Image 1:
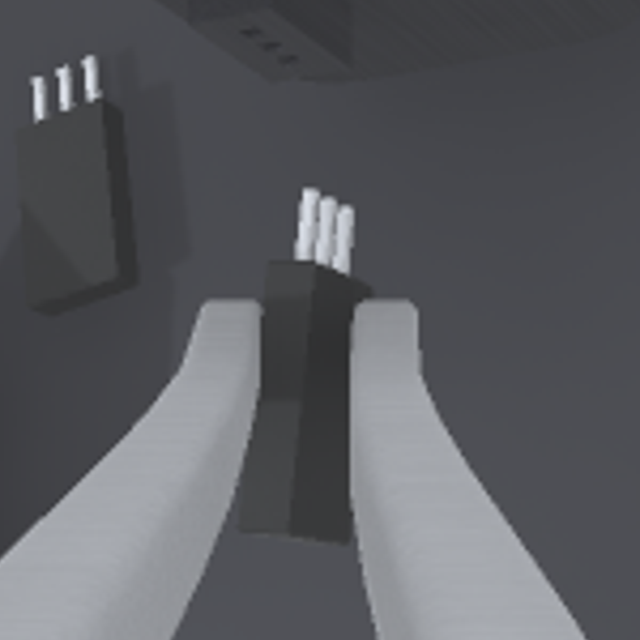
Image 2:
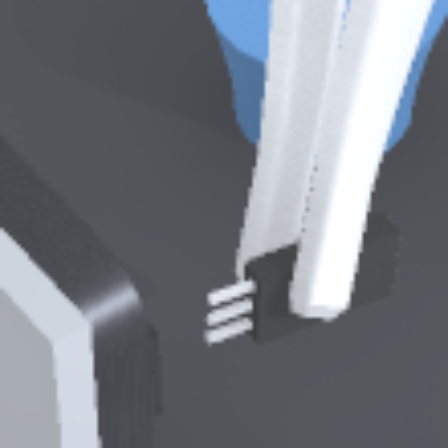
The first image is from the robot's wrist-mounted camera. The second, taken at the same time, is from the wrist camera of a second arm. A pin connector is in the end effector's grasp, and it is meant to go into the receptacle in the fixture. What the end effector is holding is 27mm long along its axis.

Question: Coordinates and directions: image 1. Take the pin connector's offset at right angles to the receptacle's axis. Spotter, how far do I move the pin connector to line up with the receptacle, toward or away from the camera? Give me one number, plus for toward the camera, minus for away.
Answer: +3.2 mm
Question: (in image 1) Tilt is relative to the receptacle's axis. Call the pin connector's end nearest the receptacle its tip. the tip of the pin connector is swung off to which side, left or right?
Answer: right
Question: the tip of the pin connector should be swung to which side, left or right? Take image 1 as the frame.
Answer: left
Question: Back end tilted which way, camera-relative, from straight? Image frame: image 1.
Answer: Away from the camera.
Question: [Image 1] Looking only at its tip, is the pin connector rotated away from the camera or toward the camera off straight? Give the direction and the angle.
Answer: Toward the camera, 7°
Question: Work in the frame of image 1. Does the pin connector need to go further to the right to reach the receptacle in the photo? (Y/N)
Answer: N
